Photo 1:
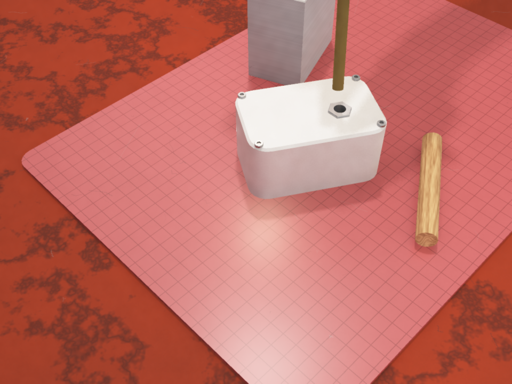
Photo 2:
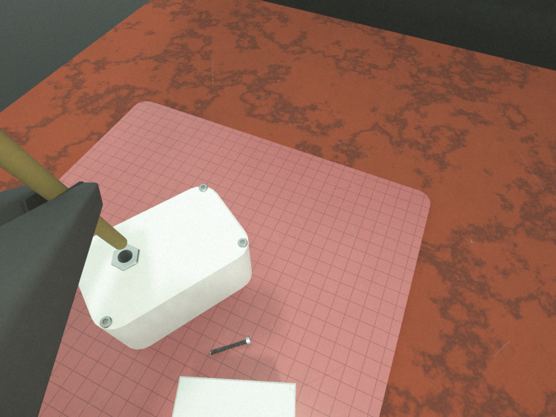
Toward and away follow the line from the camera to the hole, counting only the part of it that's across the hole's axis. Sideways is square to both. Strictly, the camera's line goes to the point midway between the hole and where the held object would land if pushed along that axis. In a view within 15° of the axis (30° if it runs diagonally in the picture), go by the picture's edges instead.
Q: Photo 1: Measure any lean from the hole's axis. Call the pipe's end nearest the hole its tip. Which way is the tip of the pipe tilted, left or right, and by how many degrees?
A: Right, 2.9 degrees

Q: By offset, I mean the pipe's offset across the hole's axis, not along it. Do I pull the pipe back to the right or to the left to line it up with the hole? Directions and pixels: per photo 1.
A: right

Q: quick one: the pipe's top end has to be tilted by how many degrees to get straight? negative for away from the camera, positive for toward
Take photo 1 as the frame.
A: +15.5°

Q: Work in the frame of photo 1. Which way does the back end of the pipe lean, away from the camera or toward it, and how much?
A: Away from the camera, 15.5 degrees.

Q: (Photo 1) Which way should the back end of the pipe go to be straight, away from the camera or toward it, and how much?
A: Toward the camera, 15.5 degrees.
